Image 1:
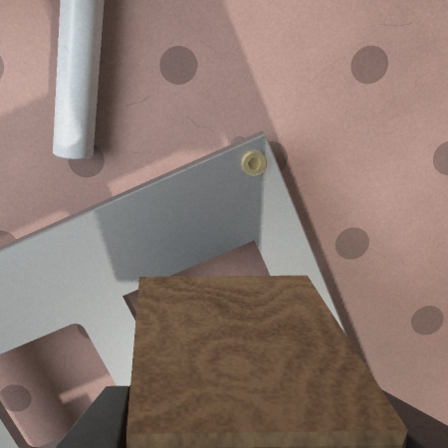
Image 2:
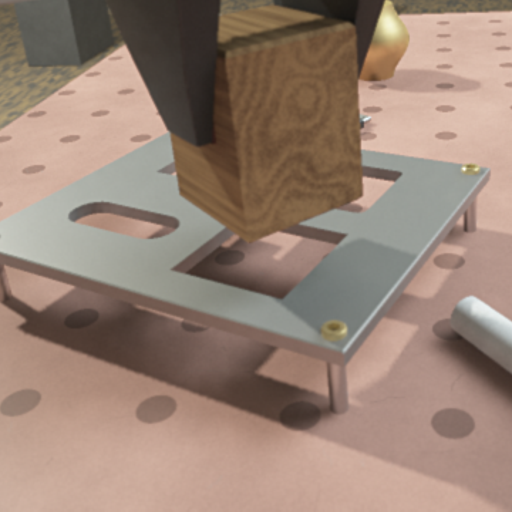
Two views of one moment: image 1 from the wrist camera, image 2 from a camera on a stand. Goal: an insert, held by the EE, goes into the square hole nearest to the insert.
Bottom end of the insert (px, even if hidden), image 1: (220, 347)
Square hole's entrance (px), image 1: (215, 326)
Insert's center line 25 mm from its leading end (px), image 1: (236, 424)
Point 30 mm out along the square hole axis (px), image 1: (231, 400)
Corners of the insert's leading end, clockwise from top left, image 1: (144, 279), (300, 277), (290, 409), (146, 411)
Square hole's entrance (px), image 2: (261, 251)
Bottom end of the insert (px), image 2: (270, 199)
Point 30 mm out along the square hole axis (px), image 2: (251, 159)
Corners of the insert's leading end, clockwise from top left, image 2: (185, 198), (286, 163), (357, 199), (249, 243)
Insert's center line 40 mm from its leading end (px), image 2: (255, 62)
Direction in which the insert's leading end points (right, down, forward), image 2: [0.06, 0.91, 0.41]
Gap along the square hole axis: 19 mm
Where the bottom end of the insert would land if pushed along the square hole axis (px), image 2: (276, 258)
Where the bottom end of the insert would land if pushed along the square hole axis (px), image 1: (212, 306)

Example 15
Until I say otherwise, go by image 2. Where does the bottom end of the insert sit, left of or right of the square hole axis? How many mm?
Right, 4 mm

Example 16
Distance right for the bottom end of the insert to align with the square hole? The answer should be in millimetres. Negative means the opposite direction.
-4

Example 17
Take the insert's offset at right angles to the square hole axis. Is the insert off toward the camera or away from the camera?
toward the camera

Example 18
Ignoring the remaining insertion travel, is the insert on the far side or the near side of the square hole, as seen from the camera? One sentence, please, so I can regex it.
It is on the near side.

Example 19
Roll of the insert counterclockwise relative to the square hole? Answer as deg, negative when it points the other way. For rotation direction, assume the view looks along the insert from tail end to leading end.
-24.3

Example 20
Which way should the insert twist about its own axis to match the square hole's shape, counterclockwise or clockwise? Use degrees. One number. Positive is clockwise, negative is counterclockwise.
-24.3

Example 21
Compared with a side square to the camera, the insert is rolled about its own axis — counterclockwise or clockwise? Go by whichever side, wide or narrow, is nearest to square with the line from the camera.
Counterclockwise
